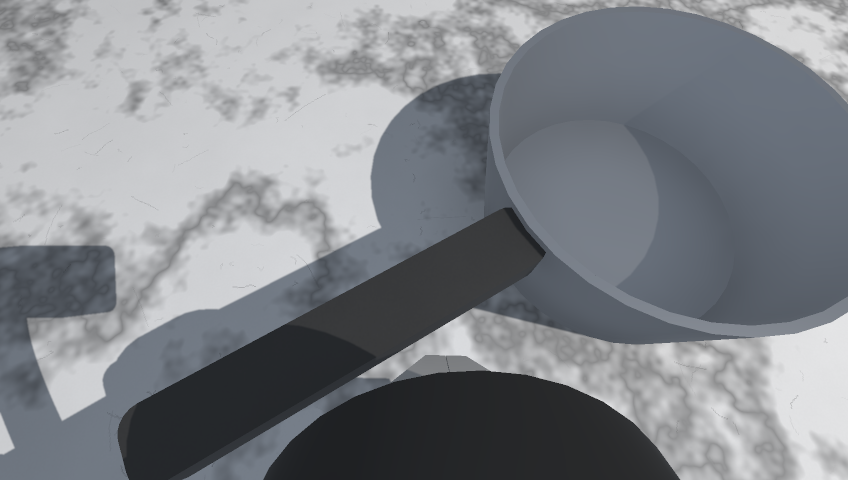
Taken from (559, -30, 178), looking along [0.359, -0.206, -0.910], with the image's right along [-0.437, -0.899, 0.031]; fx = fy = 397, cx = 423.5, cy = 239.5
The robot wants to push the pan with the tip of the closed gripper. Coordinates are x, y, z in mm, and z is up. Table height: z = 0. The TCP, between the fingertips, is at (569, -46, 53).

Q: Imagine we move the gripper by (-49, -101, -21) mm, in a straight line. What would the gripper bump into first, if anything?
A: Nothing

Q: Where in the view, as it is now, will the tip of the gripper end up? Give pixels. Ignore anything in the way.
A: (751, 370)

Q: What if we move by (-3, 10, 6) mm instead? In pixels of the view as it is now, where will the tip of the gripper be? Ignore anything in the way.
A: (418, 384)

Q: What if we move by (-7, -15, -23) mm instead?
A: (486, 370)
